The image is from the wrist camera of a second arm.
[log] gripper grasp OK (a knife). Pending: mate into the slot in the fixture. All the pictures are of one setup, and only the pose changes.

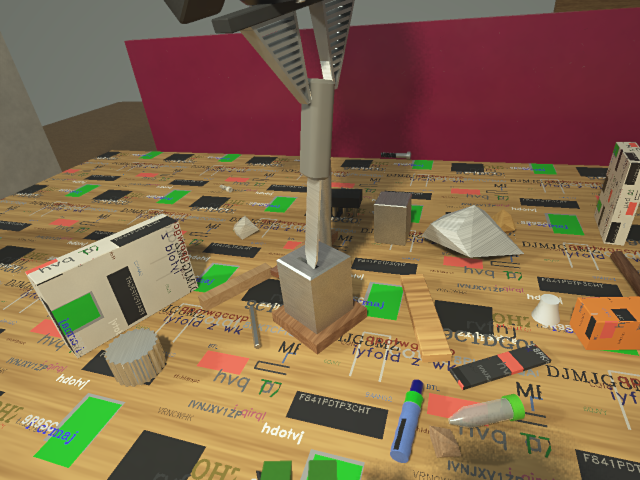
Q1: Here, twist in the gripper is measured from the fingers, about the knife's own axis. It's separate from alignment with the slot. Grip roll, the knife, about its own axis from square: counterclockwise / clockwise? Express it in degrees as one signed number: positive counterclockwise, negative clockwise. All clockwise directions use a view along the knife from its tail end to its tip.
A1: -20

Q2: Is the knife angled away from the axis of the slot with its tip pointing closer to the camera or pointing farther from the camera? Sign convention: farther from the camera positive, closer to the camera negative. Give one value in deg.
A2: -7

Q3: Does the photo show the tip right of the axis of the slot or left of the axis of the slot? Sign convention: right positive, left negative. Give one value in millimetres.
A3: 1.7

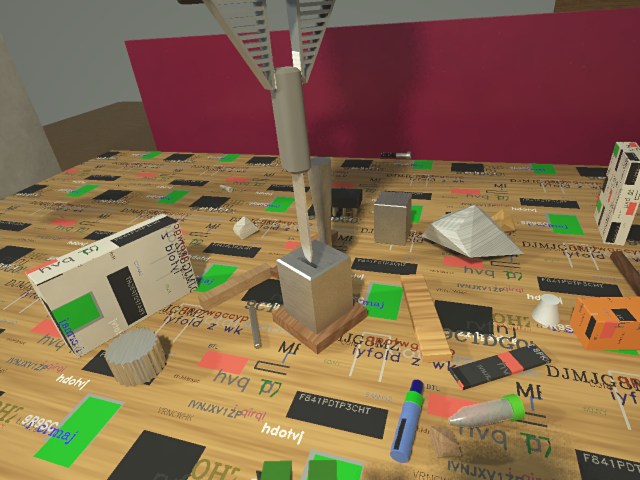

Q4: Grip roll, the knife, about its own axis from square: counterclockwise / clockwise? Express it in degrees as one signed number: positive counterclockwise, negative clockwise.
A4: -11

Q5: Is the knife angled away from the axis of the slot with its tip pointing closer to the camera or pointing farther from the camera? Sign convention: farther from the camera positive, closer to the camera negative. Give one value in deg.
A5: -4

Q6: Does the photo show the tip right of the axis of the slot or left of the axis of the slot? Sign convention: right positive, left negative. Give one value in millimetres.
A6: 0.3

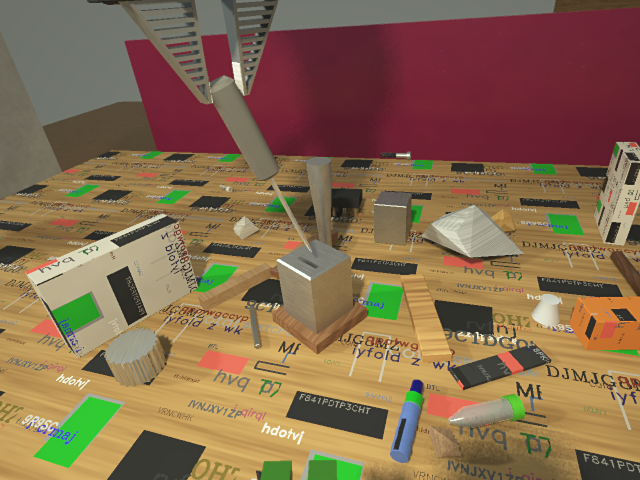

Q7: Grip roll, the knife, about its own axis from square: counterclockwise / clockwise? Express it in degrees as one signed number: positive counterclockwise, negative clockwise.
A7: -22

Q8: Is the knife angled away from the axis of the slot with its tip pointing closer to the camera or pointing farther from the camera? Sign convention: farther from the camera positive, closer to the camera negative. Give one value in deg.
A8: 5

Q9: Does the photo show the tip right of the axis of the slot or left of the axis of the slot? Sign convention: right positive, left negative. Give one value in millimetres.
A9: 1.9

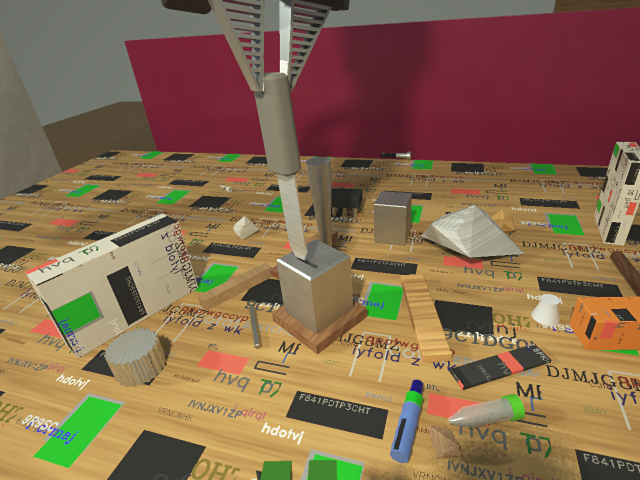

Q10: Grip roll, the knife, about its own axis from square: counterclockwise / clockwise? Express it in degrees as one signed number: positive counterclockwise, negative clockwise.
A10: -1

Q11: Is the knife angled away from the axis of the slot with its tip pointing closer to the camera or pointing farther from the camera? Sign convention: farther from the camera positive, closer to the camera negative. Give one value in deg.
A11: -3

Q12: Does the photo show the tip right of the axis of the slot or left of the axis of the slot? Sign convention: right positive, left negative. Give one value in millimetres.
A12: -5.1
